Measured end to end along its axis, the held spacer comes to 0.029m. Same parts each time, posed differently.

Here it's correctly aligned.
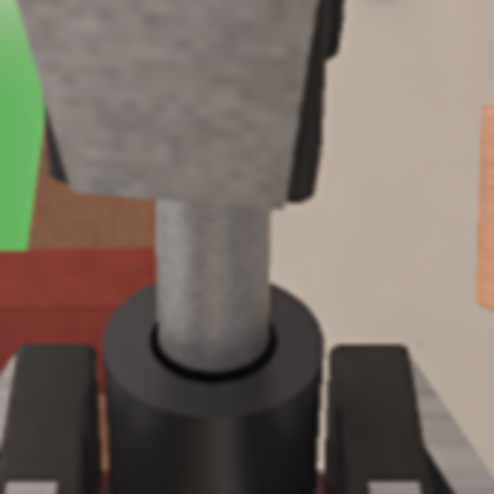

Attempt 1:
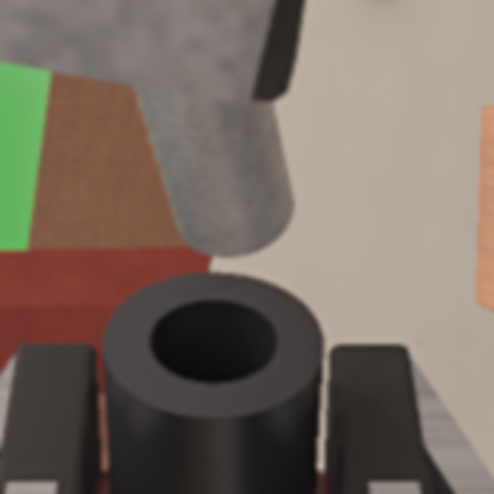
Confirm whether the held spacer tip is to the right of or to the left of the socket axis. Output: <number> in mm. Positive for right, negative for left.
1.3

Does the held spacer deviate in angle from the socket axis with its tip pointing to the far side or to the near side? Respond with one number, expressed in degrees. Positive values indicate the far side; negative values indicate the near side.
16

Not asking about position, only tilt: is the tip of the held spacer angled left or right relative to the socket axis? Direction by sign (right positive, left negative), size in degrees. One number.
10

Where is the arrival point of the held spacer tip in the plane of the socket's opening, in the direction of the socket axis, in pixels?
(233, 369)

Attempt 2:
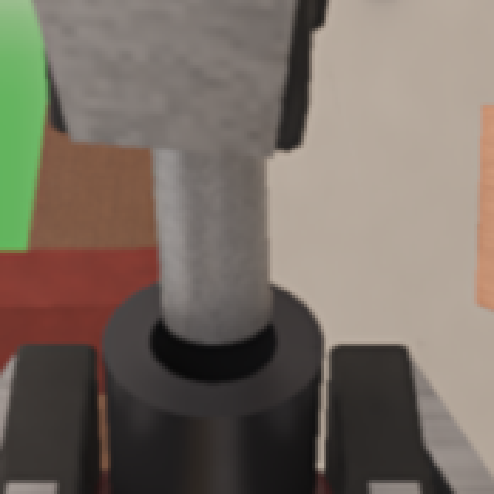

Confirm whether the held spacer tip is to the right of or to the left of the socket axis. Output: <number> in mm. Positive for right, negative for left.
0.2

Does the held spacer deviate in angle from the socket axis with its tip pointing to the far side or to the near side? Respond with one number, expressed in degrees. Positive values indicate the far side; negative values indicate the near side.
-7

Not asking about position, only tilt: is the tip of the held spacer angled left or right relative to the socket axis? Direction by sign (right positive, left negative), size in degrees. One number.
2

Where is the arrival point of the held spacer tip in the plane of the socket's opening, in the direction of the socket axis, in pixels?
(217, 319)

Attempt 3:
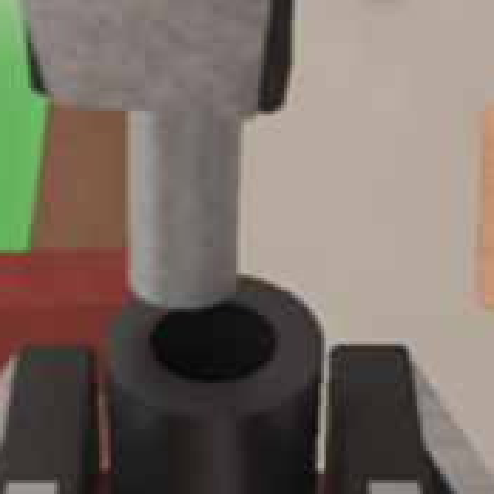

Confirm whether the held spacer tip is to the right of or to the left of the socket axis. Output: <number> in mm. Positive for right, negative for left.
-2.0

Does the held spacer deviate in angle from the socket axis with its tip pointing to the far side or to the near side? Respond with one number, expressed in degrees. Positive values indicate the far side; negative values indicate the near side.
-6

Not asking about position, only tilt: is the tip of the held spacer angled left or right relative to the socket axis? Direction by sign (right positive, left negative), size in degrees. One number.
-1

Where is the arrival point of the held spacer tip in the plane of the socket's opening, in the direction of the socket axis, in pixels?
(183, 314)

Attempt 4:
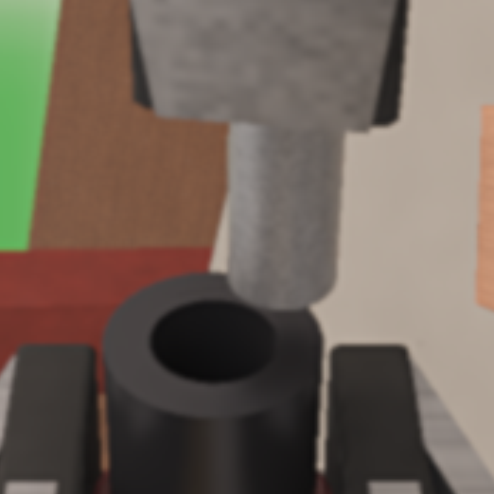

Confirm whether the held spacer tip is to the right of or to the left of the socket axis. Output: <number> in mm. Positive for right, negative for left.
4.5

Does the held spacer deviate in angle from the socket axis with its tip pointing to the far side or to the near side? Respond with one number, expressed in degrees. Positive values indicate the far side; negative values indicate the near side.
-1

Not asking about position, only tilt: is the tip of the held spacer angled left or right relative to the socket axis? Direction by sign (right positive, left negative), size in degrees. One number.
0

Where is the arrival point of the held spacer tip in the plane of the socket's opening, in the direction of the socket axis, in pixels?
(280, 318)

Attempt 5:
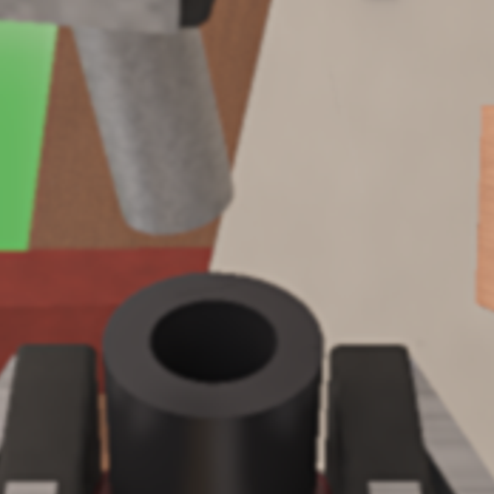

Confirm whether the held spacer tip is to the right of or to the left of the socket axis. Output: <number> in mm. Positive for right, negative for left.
-2.3

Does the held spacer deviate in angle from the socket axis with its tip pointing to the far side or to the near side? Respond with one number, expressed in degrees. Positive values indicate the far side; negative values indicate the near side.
-1

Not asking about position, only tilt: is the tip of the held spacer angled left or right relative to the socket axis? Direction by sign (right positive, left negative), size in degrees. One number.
11

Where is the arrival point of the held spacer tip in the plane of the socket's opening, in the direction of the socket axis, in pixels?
(180, 328)

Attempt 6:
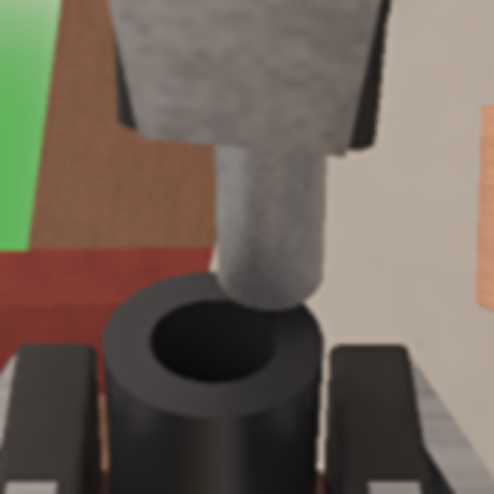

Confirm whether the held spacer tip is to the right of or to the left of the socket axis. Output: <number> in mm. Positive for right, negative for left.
3.8

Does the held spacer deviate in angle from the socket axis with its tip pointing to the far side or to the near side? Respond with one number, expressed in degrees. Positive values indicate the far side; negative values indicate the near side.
5

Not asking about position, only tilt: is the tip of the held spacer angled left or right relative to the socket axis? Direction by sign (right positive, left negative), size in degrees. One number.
1

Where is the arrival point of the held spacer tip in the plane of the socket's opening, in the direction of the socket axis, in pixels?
(270, 292)

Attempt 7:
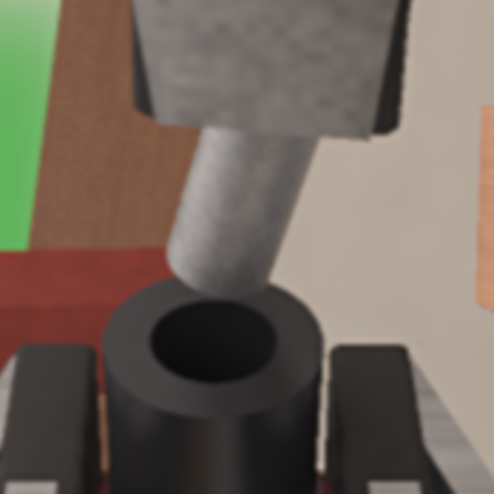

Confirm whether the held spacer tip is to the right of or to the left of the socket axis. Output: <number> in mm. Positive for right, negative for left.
0.4

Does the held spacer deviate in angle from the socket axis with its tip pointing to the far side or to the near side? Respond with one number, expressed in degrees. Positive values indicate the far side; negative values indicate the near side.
5

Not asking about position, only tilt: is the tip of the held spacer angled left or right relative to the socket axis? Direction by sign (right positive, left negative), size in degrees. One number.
-13

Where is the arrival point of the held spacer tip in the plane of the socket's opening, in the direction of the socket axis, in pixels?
(219, 297)
